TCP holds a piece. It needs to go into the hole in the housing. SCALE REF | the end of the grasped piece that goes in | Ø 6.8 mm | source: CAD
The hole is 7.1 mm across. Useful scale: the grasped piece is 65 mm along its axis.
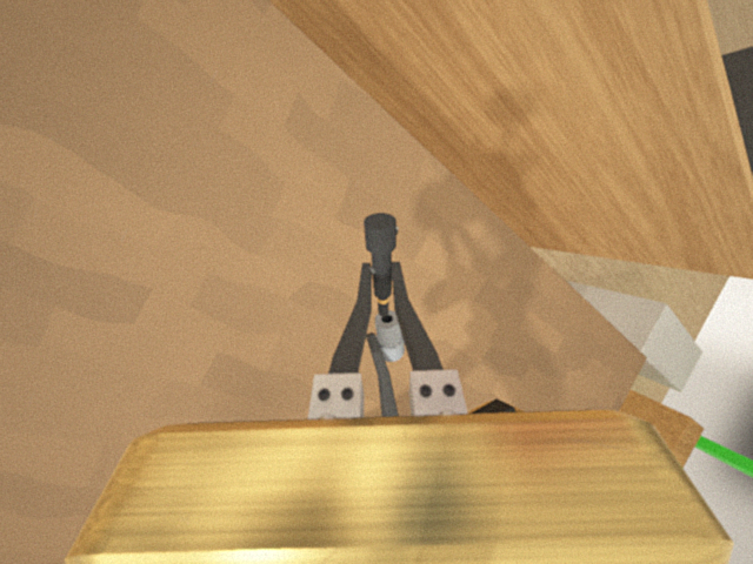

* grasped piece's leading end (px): (383, 313)
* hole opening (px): (387, 318)
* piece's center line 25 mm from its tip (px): (382, 282)
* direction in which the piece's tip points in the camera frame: [0.04, 0.75, 0.66]
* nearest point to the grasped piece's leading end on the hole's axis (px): (386, 310)
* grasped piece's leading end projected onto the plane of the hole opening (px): (384, 321)
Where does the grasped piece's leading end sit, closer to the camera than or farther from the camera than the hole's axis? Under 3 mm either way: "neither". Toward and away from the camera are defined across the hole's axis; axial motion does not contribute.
neither
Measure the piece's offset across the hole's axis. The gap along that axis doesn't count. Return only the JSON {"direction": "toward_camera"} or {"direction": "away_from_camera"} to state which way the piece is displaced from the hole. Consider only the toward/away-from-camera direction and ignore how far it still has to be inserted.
{"direction": "toward_camera"}
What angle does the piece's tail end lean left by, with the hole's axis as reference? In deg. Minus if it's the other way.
-3
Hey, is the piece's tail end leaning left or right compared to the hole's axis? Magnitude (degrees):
3 deg right
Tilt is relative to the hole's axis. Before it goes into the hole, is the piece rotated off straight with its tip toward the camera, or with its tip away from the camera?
It's rotated with its tip away from the camera.
